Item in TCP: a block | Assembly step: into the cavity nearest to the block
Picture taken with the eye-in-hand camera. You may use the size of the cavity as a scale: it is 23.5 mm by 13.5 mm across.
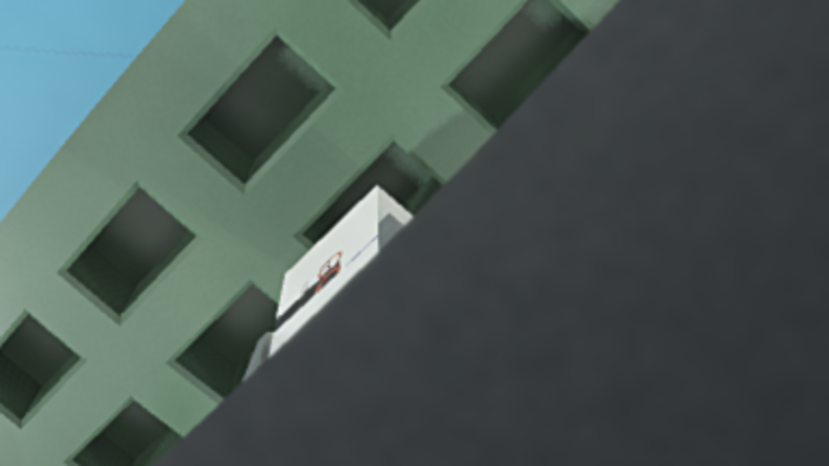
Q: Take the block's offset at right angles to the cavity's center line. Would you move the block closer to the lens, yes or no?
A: Yes
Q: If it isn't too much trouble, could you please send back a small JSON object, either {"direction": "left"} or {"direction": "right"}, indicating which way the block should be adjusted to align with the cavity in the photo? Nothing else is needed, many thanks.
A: {"direction": "right"}
